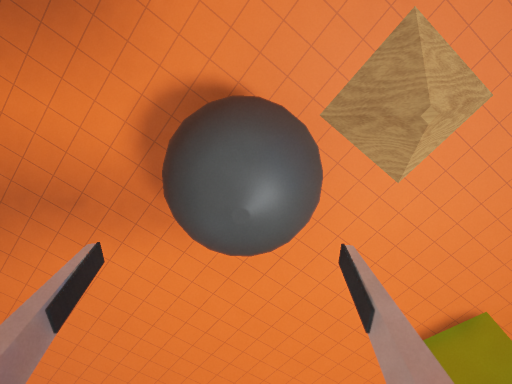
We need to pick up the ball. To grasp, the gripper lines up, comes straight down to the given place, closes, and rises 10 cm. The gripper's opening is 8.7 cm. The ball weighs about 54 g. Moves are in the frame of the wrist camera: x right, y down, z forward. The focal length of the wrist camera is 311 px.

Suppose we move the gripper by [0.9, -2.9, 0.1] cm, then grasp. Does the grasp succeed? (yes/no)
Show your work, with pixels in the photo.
Open fingertips: [127, 173] and [361, 175]
Their height above the table: 2.3 cm
Way in: clear.
The fingers overlap it by 3.2 cm from their tips.
Width at the pads: 5.5 cm
Once gripped, the pads press on it head-on.
Weight: about 54 g
Center of mass: [243, 176], 0.1 cm horizontally from the middle of where it's gripped
The pads can hold that.
Answer: yes
